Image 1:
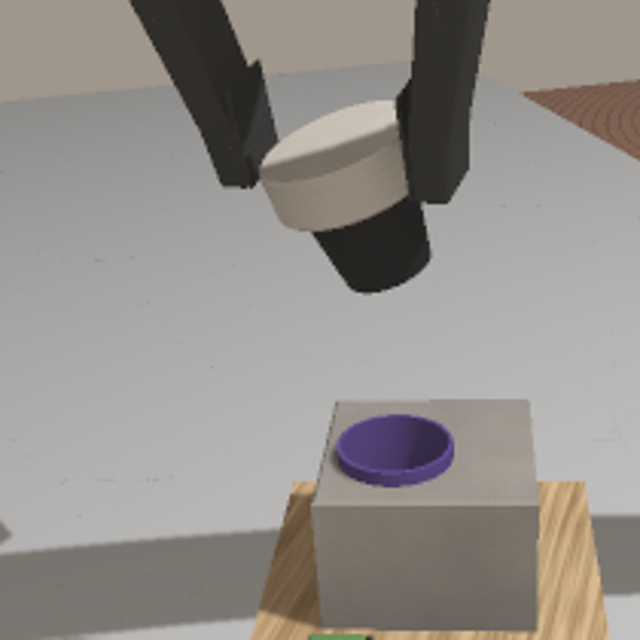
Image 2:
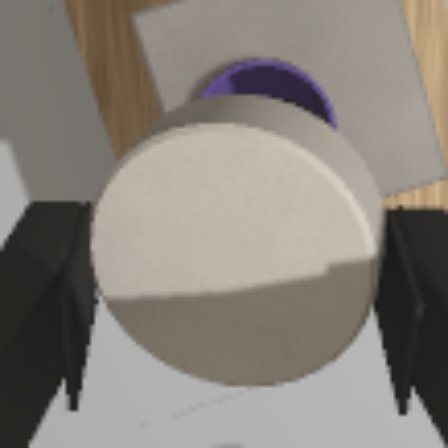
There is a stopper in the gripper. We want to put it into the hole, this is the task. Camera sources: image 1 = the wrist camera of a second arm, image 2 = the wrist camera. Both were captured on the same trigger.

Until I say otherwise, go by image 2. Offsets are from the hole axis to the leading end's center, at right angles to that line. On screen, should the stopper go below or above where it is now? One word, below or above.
below
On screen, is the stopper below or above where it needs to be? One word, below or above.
above
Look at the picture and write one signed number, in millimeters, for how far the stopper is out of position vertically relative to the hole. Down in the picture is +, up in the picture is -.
-2.4 mm
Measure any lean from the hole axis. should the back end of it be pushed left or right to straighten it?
right
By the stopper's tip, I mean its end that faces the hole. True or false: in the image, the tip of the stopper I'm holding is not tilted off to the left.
True
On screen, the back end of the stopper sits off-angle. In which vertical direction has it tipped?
Down
